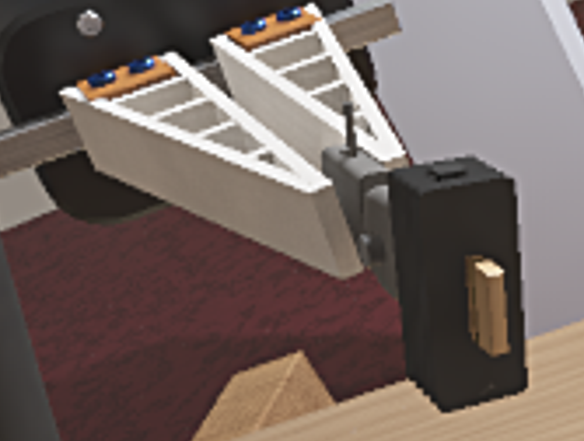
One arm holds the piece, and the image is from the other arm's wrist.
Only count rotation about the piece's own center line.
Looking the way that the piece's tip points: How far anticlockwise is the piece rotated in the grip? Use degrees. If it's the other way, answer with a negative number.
13

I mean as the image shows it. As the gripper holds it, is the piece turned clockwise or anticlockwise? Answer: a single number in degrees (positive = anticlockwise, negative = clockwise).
-13
